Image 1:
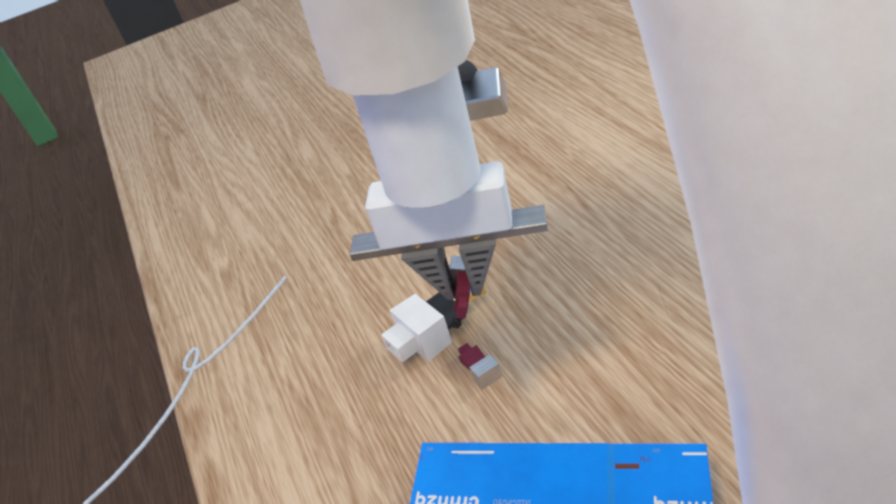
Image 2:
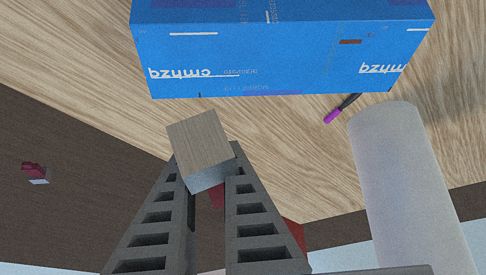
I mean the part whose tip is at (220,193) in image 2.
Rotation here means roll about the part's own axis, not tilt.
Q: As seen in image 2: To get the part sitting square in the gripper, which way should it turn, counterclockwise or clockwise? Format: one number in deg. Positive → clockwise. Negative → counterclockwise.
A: 18
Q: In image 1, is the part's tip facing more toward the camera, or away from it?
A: Toward
